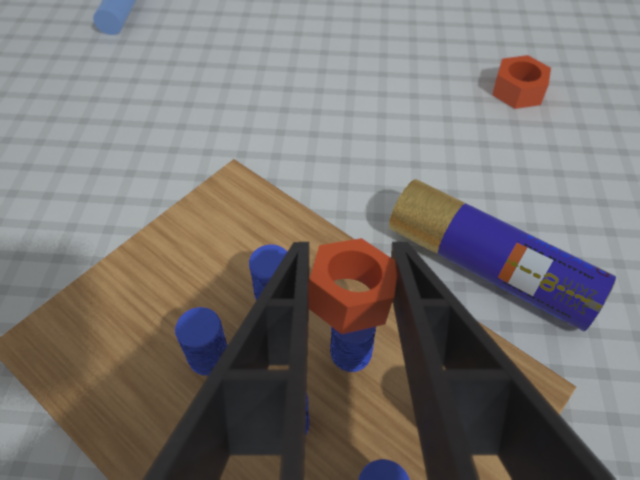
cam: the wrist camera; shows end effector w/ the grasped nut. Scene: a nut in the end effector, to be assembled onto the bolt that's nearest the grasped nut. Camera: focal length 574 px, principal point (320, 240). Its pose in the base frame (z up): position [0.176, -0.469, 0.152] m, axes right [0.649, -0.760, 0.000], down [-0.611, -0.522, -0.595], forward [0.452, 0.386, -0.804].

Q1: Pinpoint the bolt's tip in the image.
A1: (354, 322)
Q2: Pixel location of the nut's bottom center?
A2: (348, 298)
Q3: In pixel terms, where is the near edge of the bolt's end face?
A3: (352, 342)
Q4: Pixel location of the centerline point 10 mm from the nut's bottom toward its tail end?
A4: (355, 271)
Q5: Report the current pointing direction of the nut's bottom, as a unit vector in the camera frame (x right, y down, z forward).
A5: [-0.11, 0.71, 0.70]
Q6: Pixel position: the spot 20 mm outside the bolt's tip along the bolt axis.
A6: (358, 280)
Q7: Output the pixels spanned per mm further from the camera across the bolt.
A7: 3.4
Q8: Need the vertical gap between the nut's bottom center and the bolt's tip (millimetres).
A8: 11 mm
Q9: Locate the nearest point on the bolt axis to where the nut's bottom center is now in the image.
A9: (356, 300)
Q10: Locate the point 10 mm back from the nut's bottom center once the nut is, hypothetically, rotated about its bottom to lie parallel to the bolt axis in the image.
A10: (350, 276)
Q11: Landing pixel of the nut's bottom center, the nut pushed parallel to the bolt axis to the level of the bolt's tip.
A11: (347, 320)
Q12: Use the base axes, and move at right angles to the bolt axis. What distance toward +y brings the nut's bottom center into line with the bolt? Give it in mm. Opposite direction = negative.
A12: -2
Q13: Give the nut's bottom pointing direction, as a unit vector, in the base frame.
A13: [-0.19, -0.01, -0.98]
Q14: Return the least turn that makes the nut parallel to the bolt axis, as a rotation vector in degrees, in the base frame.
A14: [1, -11, 0]
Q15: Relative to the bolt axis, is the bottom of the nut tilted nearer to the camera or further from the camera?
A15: Nearer
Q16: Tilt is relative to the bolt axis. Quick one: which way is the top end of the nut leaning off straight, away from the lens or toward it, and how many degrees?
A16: Away from the lens, 9.4°
